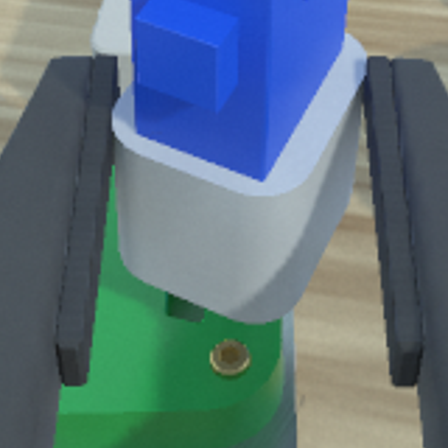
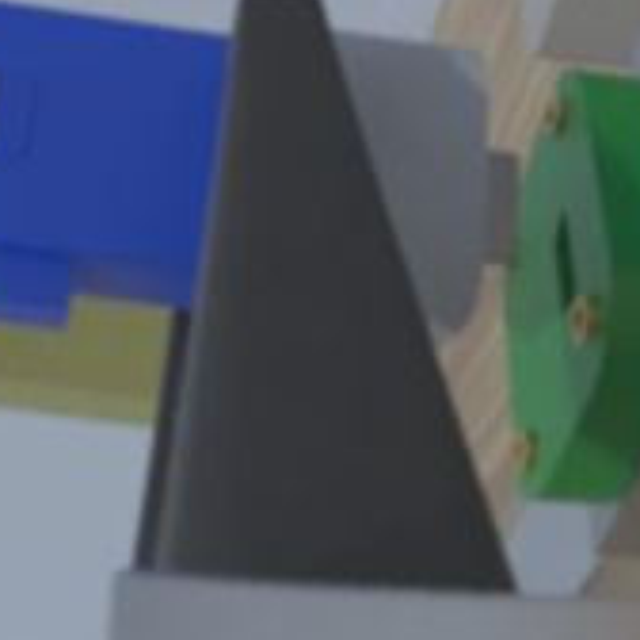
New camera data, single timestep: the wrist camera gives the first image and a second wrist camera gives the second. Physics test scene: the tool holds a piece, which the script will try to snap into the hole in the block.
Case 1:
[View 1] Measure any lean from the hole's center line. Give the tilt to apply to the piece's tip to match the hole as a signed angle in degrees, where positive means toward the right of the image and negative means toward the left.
+4°
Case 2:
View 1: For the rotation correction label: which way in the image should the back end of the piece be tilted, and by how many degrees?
Left, 4°
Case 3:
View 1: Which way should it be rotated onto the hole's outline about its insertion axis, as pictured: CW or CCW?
CCW
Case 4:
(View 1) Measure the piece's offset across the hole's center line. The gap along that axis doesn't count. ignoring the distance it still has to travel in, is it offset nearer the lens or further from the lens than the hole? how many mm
nearer the lens, 1.0 mm
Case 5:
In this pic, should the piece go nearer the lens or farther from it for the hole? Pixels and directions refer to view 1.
Farther
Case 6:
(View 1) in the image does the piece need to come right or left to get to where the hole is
left
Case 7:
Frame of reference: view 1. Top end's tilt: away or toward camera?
toward
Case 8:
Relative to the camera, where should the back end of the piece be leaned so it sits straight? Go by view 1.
Away from the camera
